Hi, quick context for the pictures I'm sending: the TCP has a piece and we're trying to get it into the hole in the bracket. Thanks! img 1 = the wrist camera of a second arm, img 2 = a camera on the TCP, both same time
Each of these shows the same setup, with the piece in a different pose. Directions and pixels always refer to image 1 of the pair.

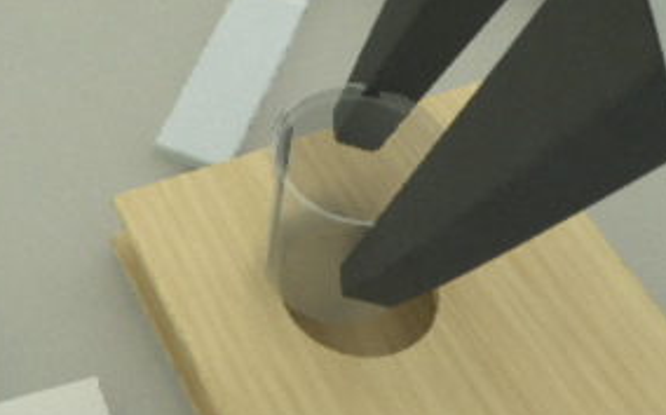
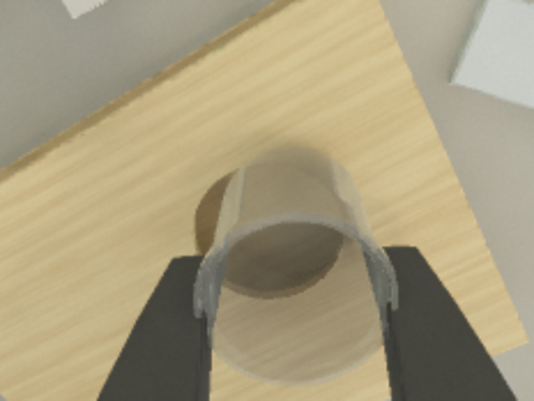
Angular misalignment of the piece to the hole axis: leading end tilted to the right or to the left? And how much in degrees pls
0°
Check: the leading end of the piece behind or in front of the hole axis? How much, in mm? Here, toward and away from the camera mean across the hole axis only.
behind, 3.9 mm
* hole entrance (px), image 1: (359,287)
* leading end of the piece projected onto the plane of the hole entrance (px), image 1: (333,264)
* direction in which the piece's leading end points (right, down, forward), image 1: [-0.04, 0.64, 0.77]
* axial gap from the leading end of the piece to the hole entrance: 0.9 mm

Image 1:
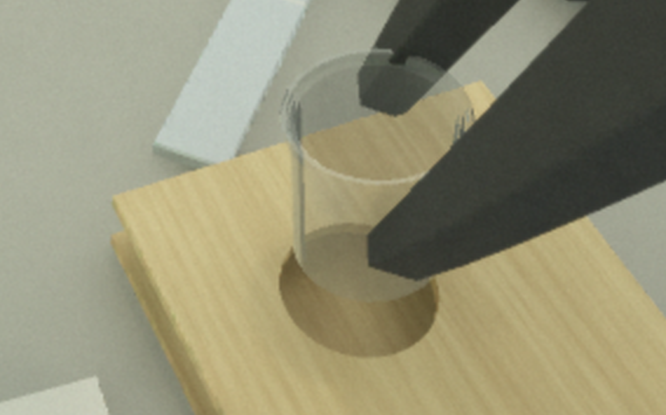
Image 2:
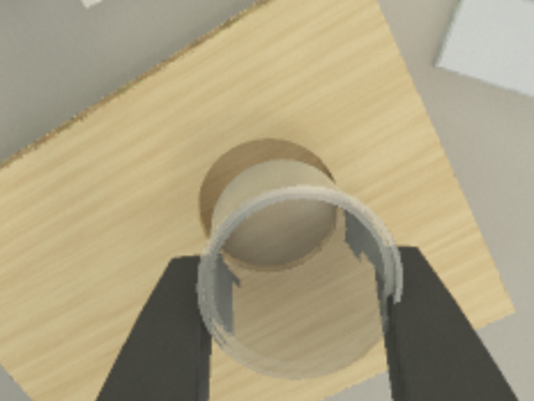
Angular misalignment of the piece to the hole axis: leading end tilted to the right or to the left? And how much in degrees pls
right, 8°
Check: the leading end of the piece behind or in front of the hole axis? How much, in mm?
behind, 2.3 mm
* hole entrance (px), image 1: (359,287)
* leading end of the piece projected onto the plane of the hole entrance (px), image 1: (358,278)
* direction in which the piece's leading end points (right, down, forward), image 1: [0.07, 0.69, 0.72]
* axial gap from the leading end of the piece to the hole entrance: 12.9 mm

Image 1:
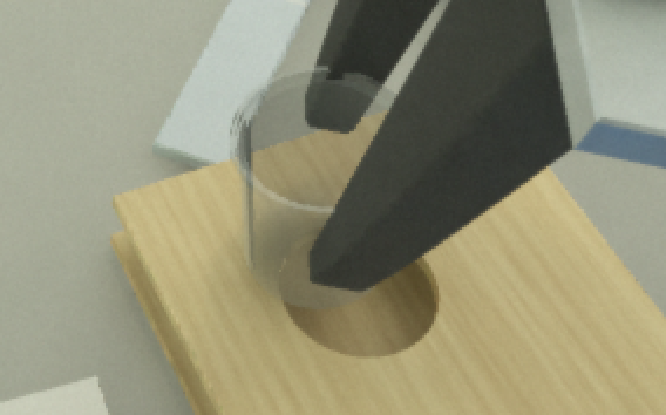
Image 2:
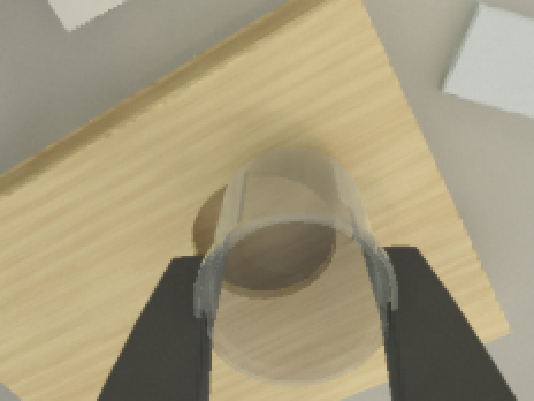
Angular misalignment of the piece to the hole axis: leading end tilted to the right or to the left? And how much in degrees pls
right, 5°
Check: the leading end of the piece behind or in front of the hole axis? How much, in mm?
behind, 4.0 mm
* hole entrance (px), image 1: (359,287)
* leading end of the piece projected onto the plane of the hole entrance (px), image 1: (313,259)
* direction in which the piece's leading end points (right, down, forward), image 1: [0.06, 0.63, 0.78]
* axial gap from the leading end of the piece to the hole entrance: 4.5 mm
